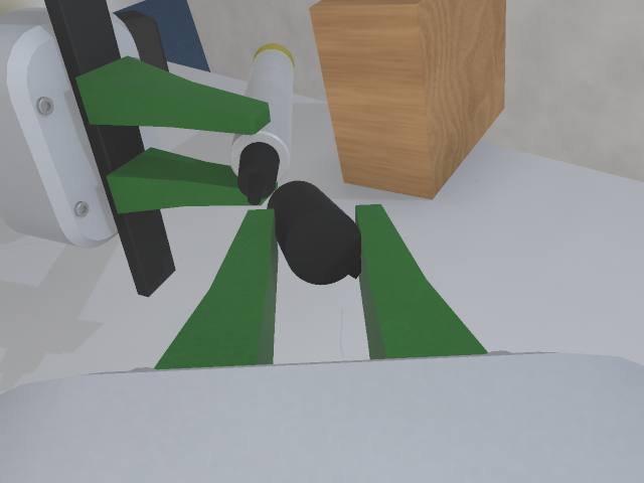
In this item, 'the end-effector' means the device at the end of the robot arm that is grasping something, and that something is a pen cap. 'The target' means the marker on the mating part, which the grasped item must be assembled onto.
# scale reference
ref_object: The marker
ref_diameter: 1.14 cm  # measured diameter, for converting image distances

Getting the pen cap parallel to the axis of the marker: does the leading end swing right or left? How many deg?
Right, 8°
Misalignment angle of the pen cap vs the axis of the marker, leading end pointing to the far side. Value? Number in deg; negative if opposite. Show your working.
Leading end at (297, 211)
20 mm back along its center line: (314, 234)
If it were straight, that would be at (296, 262)
The difference has a component of 25.8 px to the near side
At about 4.14 px/mm, that's 25.8 / 4.14 = 6.2 mm
Its rear end leans asin(6.2 / 20) = 18° that way, so its leading end points to the far side
Answer: 18
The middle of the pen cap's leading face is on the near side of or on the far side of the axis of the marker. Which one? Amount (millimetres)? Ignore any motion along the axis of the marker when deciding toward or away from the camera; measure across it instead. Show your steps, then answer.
Leading end at (297, 211), marker at (254, 199)
Gap along the axis ≈ 11.7 mm
Pushed straight on, it lands at (297, 186)
Its miss has a component of 16.3 px to the near side
Scale that way ≈ 3.49 px/mm
Offset = 16.3 / 3.49 = 4.7 mm
Answer: Near side, 4.7 mm
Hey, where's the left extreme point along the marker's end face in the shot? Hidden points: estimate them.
(247, 199)
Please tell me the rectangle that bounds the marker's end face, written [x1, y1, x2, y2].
[247, 193, 261, 205]
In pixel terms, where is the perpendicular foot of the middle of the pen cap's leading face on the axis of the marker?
(250, 224)
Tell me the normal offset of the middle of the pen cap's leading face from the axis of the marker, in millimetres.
11.5 mm
